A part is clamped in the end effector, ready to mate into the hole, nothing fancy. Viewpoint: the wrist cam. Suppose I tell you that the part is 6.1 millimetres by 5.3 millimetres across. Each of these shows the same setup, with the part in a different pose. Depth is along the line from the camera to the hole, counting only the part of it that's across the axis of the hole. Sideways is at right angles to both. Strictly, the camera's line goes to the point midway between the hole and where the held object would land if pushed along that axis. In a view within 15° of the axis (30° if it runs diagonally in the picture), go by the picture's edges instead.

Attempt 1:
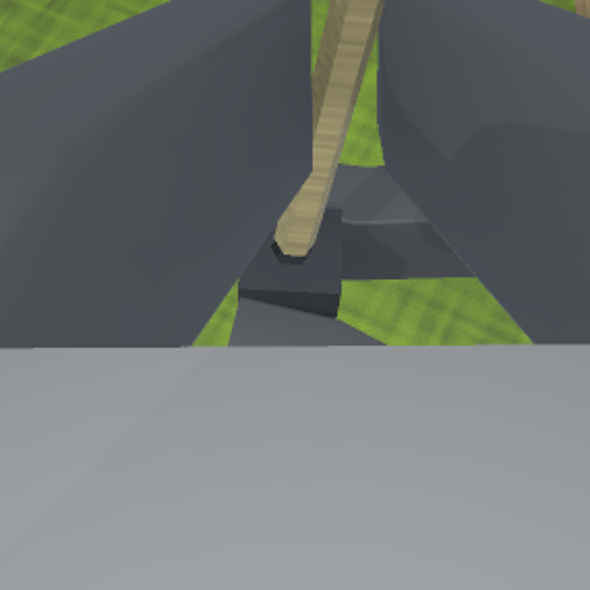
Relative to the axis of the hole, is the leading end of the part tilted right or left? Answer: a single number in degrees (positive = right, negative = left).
-5.1
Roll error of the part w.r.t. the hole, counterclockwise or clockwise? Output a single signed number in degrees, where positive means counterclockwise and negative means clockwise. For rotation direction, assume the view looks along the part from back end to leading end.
1.9

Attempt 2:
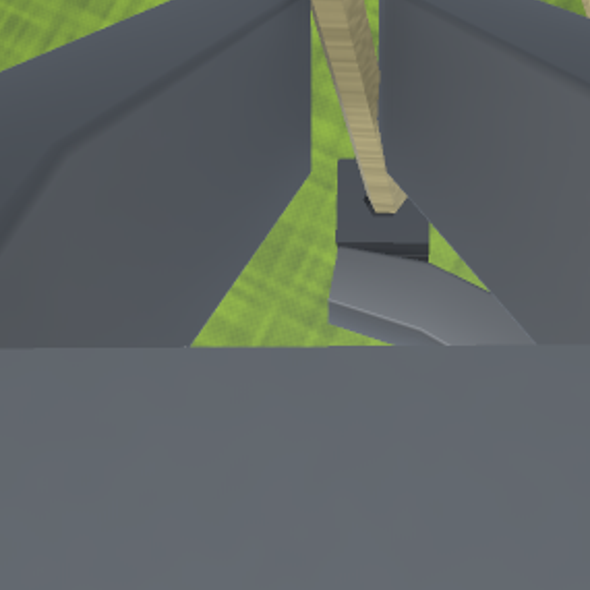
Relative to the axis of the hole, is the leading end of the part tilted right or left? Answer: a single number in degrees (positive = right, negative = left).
3.8
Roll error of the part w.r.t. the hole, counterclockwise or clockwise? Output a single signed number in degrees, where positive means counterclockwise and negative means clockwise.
-4.8

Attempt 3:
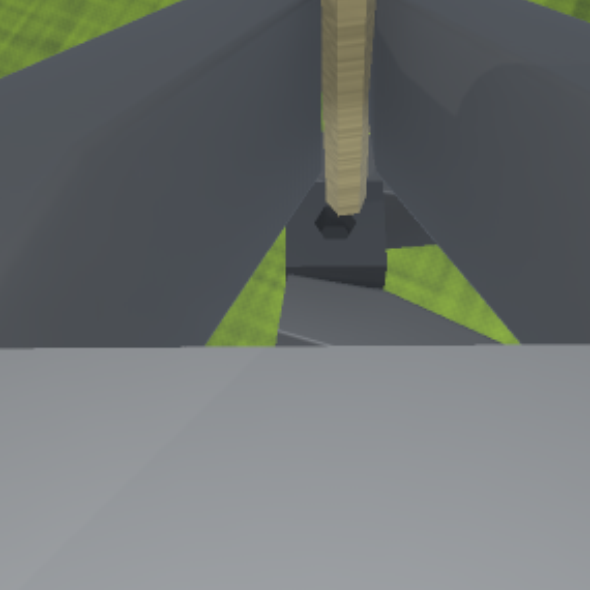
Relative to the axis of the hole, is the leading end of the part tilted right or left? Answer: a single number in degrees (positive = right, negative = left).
1.0
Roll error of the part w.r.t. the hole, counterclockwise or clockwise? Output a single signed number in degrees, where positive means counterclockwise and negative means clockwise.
7.6

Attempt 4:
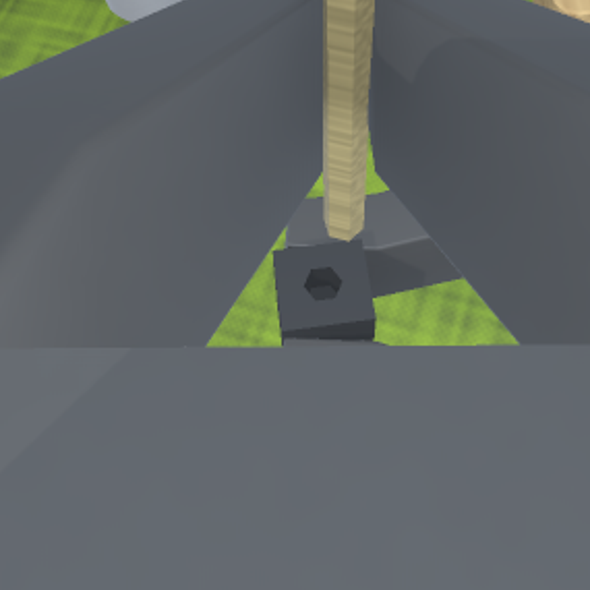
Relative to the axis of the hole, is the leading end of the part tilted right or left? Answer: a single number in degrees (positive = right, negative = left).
0.5
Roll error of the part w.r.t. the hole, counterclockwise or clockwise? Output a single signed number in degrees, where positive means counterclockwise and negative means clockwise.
-23.9

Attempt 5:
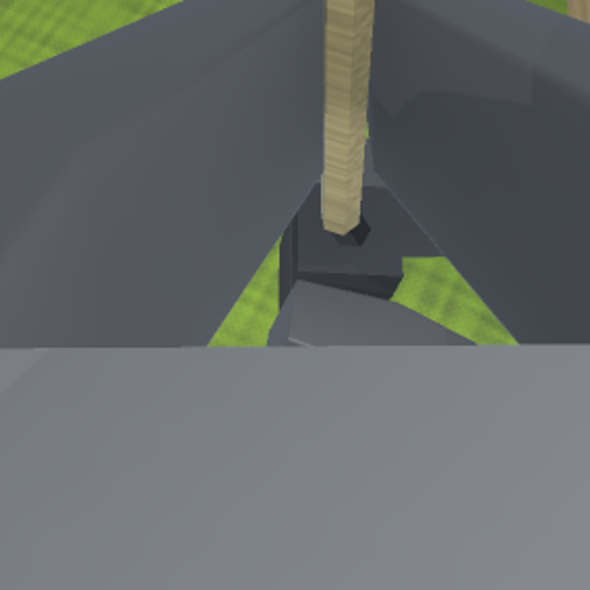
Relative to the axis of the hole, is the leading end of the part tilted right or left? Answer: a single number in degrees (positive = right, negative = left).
8.4
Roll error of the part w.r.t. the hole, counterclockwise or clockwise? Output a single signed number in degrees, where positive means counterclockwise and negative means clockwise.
-21.5

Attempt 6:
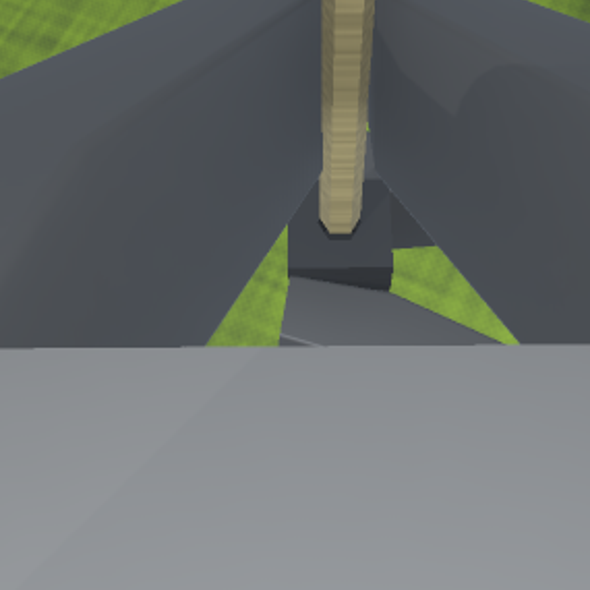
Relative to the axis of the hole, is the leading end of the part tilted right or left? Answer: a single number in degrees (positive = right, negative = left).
0.0
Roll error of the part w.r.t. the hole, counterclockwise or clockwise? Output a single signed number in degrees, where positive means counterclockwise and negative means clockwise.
0.0

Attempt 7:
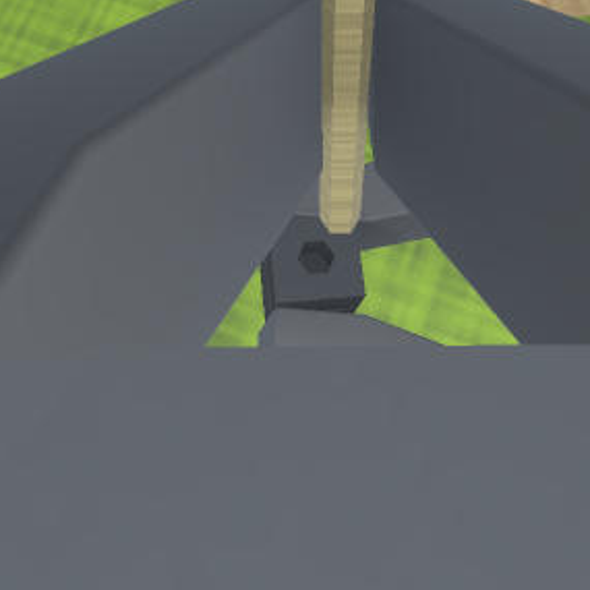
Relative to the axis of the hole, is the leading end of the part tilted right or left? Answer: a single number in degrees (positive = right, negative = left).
9.6
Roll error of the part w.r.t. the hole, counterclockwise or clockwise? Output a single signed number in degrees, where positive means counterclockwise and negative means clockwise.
-6.9

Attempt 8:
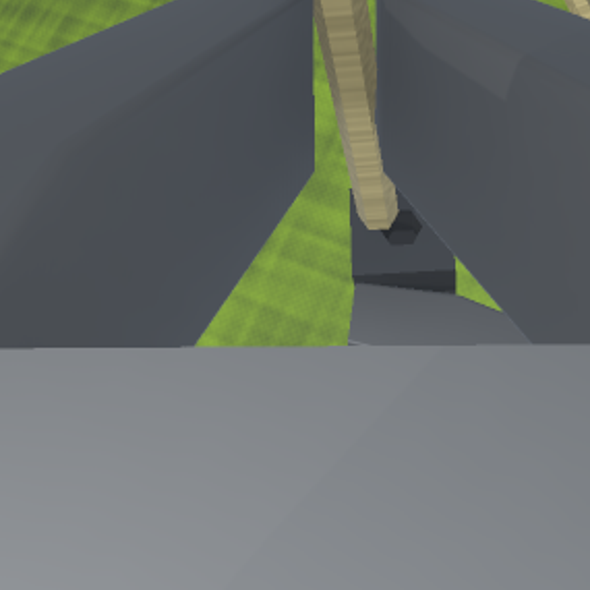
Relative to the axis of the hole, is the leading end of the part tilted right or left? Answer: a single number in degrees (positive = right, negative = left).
0.2
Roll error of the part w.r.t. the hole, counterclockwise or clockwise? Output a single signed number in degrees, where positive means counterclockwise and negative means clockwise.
0.0
